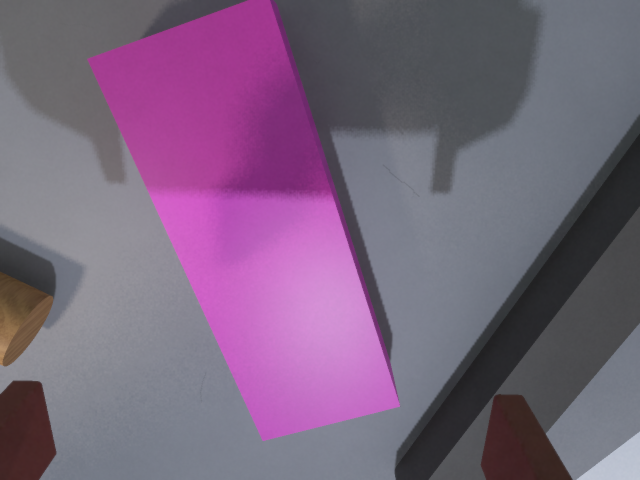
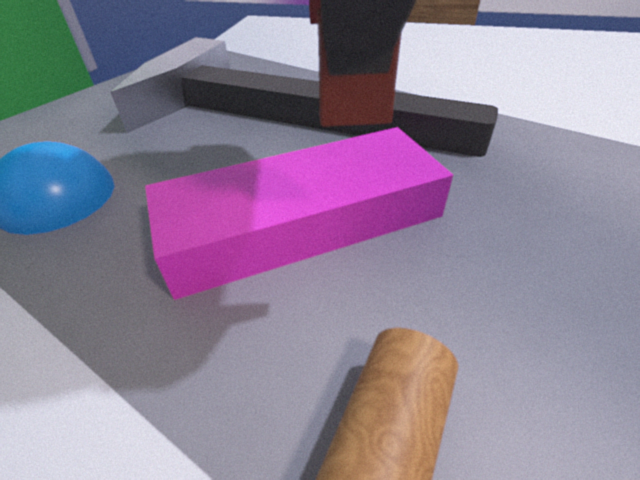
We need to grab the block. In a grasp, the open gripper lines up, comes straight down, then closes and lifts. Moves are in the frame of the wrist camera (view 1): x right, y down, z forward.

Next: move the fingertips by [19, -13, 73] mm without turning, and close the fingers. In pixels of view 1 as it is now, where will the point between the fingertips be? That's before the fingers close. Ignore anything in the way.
[339, 318]

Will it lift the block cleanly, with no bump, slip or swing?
No.

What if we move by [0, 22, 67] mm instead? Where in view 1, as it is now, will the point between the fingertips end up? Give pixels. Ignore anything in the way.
[288, 414]

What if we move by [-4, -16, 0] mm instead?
[253, 355]

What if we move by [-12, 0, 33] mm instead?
[242, 383]

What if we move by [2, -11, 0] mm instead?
[278, 377]

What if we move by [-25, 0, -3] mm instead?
[160, 429]
